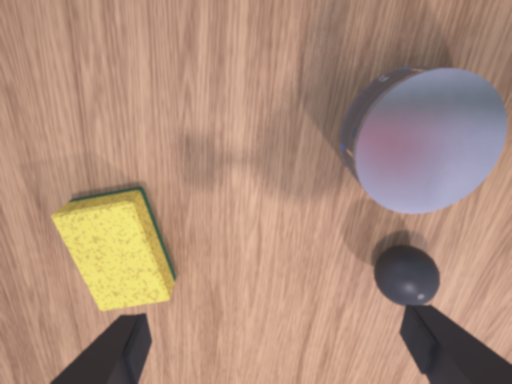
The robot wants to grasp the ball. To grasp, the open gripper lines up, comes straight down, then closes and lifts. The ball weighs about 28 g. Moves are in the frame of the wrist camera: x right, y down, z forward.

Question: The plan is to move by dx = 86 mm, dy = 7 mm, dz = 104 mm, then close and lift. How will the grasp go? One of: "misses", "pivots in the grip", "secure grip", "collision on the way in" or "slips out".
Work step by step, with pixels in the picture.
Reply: Open fingertips: [316, 274] and [452, 270]
Their height above the table: 24 mm
Way in: clear.
The fingers overlap it by 21 mm from their tips.
Width at the pads: 43 mm
Once gripped, the pads press on it about 10° from head-on.
Weight: about 28 g
Center of mass: [405, 275], 5 mm horizontally from the middle of where it's gripped
The pads can hold that.
Answer: secure grip
